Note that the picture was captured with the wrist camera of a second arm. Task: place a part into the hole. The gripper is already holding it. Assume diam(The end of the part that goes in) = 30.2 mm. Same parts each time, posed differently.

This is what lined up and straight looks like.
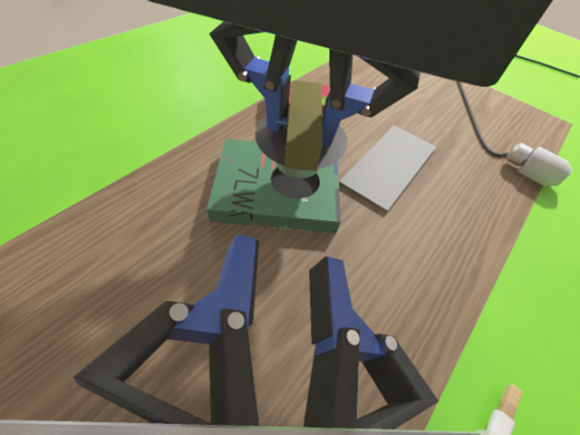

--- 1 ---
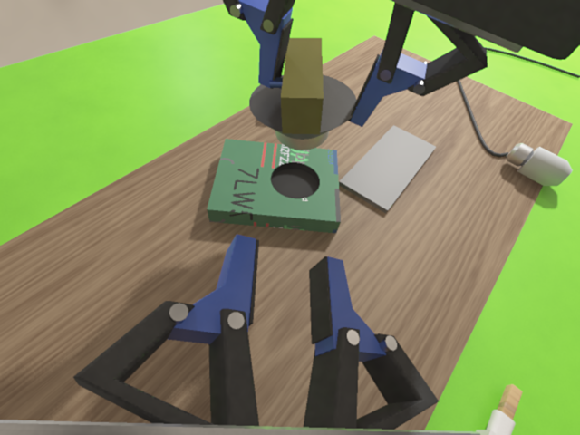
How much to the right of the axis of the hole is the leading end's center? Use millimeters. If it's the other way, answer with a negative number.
-0.2
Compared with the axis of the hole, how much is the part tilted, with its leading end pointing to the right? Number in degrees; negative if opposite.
5.8
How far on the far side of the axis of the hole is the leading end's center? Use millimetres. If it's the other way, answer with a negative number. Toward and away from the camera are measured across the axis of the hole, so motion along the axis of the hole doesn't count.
-5.1
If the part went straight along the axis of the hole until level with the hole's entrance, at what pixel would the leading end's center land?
[294, 185]
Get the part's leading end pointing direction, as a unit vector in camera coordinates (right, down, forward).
[0.01, 0.59, 0.80]
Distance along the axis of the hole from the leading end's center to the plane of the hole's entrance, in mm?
43.5 mm

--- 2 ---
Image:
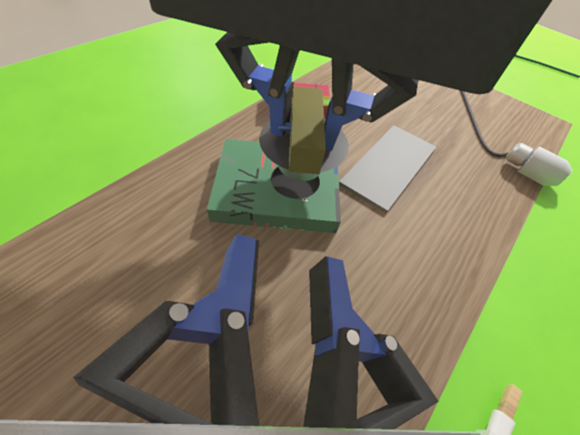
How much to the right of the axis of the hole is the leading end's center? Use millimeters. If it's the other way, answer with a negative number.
1.8
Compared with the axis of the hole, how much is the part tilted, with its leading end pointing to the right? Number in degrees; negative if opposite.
0.0
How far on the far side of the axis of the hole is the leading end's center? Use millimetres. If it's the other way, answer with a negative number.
3.0
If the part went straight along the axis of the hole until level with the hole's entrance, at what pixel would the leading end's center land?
[298, 176]
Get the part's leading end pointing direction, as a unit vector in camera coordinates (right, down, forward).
[-0.09, 0.57, 0.81]
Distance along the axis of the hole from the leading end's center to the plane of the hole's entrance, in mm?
11.3 mm

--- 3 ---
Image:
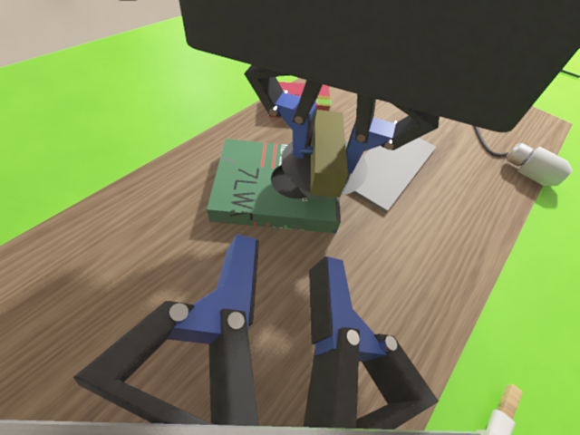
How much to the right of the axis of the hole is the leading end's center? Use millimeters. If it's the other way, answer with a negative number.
16.8
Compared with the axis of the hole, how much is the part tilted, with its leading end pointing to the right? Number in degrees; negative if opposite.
0.0
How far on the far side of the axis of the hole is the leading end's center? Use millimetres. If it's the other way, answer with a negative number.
-1.1
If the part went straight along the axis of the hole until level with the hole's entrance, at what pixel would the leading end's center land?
[319, 185]
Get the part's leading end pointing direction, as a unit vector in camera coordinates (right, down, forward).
[-0.09, 0.57, 0.81]
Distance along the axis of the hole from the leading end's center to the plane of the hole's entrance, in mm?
0.5 mm

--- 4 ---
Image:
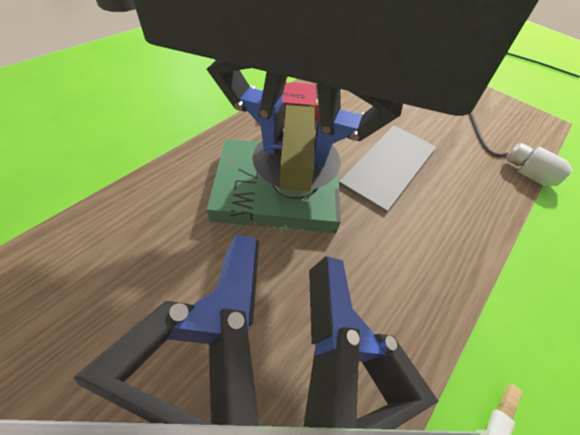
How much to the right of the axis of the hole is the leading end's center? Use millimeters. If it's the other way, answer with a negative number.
-0.4
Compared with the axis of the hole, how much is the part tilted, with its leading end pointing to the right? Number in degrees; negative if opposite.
2.0
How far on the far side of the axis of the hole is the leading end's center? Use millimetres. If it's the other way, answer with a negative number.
-3.8
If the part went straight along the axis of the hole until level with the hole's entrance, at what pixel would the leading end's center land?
[294, 183]
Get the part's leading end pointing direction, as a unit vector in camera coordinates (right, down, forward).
[-0.05, 0.59, 0.80]
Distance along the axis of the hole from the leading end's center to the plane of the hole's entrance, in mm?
2.2 mm

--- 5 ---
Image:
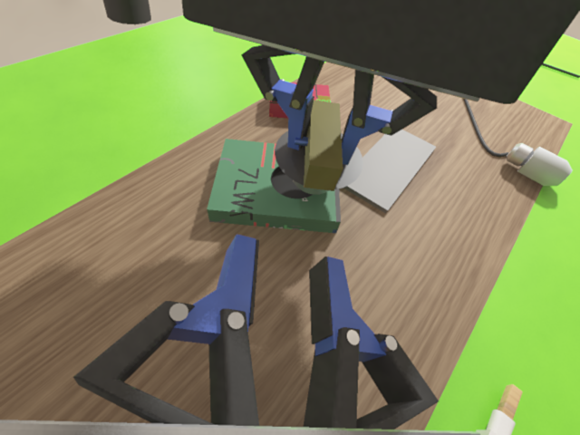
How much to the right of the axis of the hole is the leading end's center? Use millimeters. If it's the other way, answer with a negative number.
11.5
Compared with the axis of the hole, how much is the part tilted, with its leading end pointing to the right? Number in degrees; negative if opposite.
-2.4
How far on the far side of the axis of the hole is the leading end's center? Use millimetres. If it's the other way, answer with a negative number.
-1.7
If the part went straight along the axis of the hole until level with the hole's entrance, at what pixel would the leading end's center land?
[311, 184]
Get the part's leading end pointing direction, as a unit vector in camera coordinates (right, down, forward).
[-0.12, 0.55, 0.83]
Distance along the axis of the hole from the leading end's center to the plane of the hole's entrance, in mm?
6.7 mm

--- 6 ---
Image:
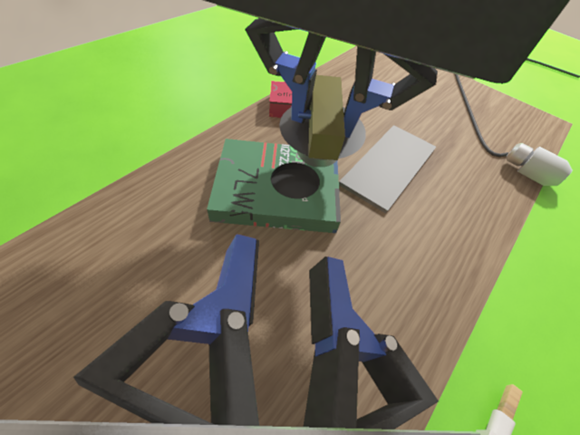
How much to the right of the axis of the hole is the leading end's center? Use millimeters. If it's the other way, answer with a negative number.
12.0
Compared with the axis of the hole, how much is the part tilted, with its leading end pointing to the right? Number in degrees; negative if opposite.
0.4
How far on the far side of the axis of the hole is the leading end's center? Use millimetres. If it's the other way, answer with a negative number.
17.6
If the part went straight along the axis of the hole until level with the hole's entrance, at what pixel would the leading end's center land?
[315, 165]
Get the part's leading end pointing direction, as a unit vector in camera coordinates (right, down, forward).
[-0.07, 0.55, 0.83]
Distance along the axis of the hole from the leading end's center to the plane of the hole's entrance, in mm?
12.5 mm

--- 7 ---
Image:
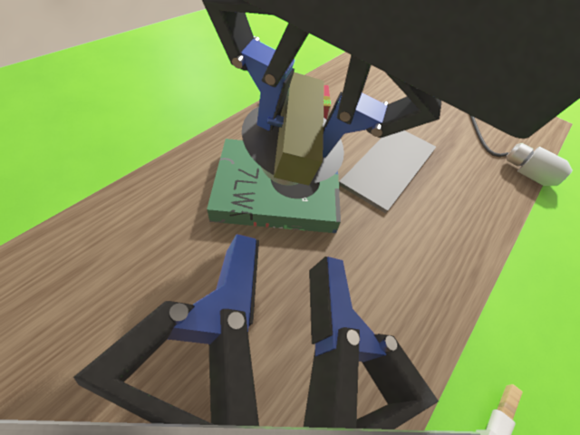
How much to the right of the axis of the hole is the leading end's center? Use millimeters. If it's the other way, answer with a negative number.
-8.0
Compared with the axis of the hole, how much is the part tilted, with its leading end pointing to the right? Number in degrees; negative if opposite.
-11.1
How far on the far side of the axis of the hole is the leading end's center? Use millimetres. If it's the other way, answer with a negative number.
-18.6
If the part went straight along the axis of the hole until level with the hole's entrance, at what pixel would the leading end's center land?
[281, 198]
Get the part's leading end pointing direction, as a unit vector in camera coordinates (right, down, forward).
[-0.27, 0.47, 0.84]
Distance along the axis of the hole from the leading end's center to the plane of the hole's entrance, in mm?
30.6 mm
